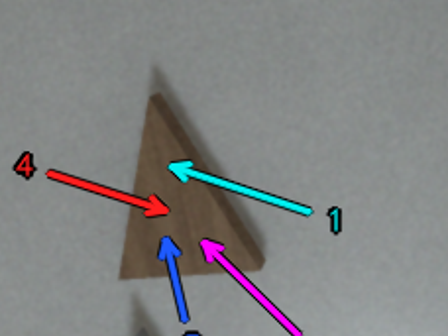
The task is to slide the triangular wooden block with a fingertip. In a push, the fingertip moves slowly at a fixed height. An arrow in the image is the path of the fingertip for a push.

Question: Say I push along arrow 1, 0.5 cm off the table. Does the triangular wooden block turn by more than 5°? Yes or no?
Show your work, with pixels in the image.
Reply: The push goes from (308, 211) to (172, 166).
In the image, it goes mostly left.
The center of mass is at (181, 215).
The push's line passes above the center of mass.
Pushing left, above the center of mass, turns it counterclockwise.
Answer: Yes
